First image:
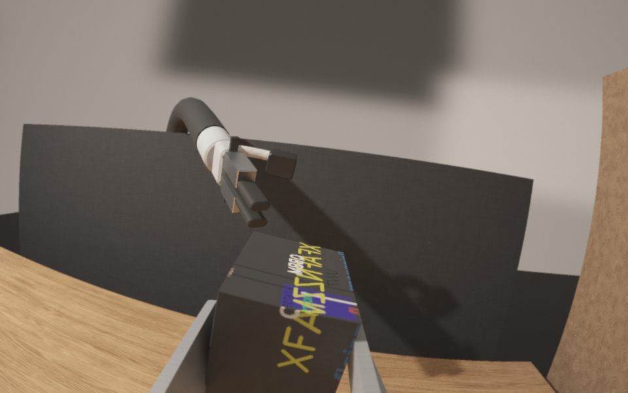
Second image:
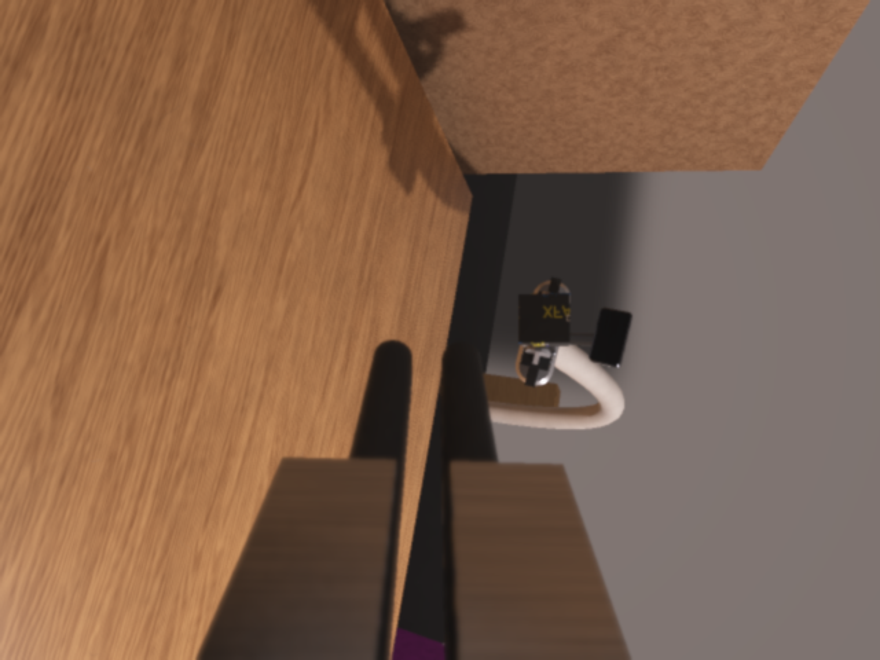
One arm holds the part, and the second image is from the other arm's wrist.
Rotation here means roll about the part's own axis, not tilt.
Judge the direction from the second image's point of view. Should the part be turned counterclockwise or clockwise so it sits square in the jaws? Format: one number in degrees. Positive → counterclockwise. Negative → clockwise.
-14

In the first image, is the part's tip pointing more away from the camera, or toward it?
Away

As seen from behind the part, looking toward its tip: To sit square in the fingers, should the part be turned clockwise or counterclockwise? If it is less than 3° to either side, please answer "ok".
Counterclockwise

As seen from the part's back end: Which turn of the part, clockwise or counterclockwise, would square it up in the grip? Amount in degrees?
14° counterclockwise

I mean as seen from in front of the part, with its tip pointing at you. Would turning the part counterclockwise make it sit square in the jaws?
No
